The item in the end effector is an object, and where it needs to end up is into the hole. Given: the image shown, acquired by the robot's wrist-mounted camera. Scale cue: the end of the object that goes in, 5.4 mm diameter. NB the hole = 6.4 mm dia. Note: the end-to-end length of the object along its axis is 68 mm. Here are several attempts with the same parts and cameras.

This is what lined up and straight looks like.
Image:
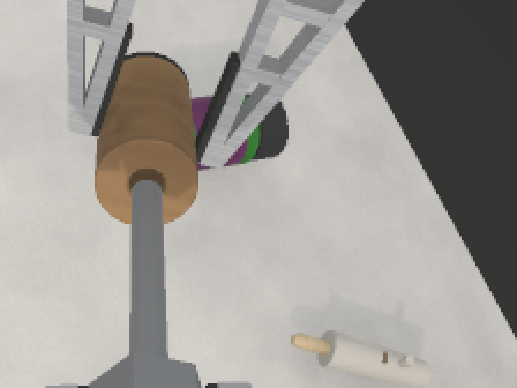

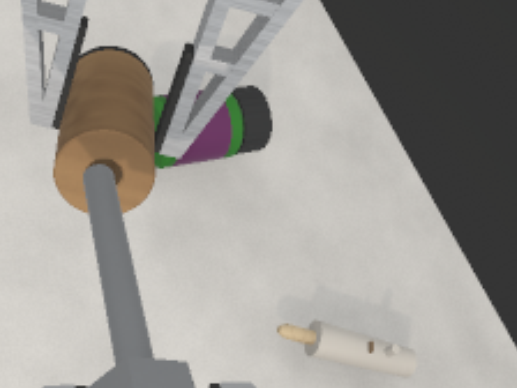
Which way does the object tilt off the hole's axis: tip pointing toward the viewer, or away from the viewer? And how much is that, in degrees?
toward, 4°
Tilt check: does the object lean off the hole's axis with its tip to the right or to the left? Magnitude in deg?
left, 9°
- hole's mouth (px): (104, 175)
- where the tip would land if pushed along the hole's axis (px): (99, 153)

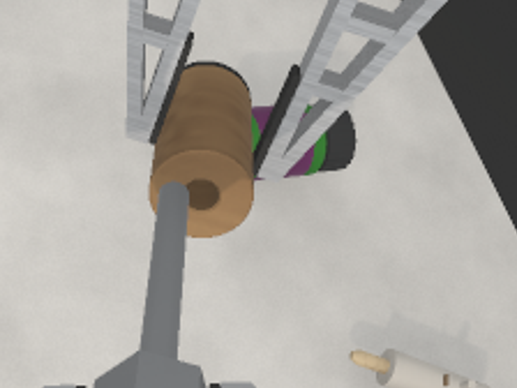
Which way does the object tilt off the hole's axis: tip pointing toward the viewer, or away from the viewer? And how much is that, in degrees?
0°
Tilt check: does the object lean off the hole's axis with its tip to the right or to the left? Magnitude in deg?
0°
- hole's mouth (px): (200, 196)
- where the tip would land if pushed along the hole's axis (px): (174, 192)

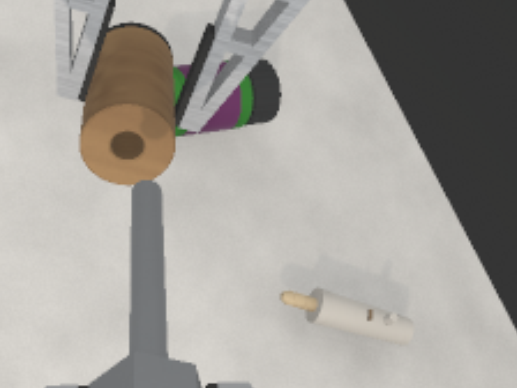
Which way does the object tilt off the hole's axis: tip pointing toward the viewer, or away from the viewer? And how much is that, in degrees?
away, 2°
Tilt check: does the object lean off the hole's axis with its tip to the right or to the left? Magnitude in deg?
left, 1°
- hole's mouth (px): (127, 147)
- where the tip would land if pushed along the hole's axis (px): (147, 136)

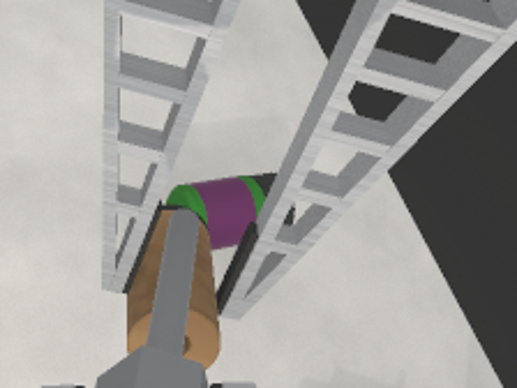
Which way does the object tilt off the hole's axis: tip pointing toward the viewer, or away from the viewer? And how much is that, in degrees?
away, 7°
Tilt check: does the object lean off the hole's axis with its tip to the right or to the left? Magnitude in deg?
right, 6°
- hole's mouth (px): (173, 346)
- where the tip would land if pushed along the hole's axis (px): (183, 212)

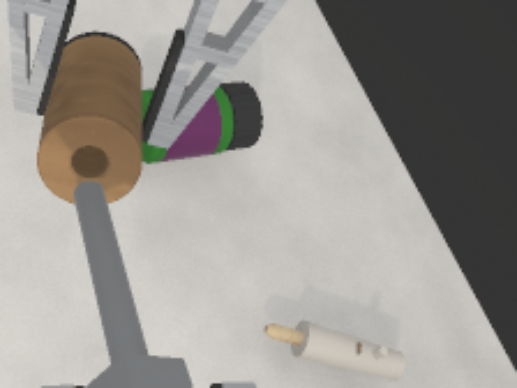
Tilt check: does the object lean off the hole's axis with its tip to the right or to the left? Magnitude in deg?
left, 10°
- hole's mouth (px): (89, 163)
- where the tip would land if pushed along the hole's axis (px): (89, 182)

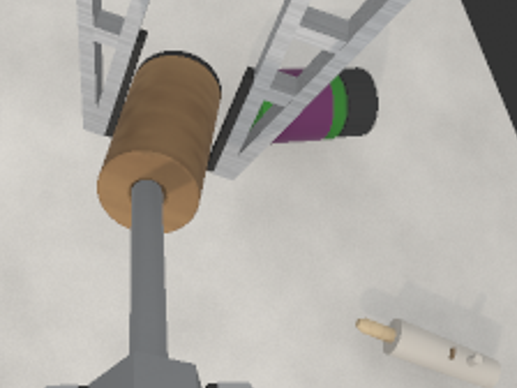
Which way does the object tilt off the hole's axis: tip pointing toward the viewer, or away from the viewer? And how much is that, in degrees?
away, 7°
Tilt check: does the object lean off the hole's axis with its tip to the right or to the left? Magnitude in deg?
left, 9°
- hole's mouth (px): (147, 195)
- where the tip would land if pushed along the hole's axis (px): (147, 189)

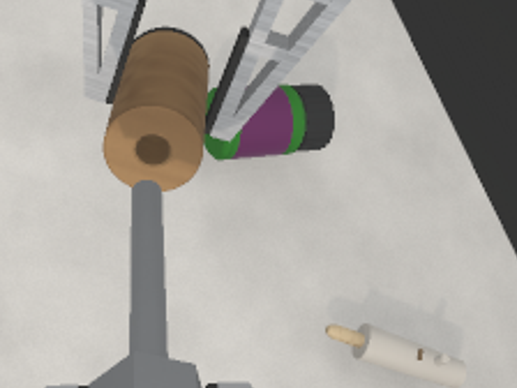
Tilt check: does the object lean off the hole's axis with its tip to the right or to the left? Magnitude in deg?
left, 5°
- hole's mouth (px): (152, 151)
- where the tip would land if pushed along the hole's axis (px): (151, 159)
